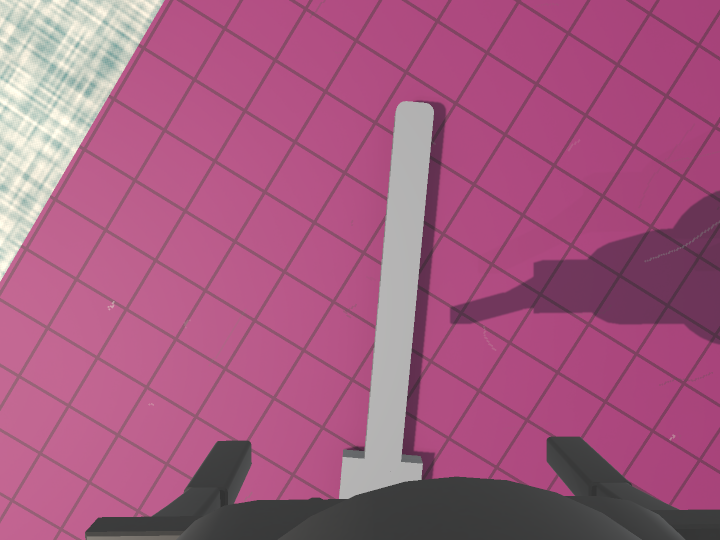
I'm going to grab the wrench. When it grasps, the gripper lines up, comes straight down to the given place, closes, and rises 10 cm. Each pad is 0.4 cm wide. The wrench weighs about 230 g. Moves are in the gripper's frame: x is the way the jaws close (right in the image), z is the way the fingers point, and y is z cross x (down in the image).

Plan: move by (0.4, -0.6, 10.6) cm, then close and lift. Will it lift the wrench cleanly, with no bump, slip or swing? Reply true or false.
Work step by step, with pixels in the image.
Open fingertips: (302, 351) and (478, 349)
Their height above the table: 0.2 cm
Way in: clear.
The fingers overlap it by 0.7 cm from their tips.
Width at the pads: 1.5 cm
Once gripped, the pads press on it about 5° from head-on.
Weight: about 230 g
Center of mass: (392, 345), 0.3 cm horizontally from the middle of where it's gripped
The pads can hold that.
Answer: true

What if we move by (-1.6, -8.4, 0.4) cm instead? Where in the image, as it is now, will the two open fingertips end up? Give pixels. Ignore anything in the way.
(184, 121) and (481, 118)

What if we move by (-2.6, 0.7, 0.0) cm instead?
(150, 482) and (444, 478)
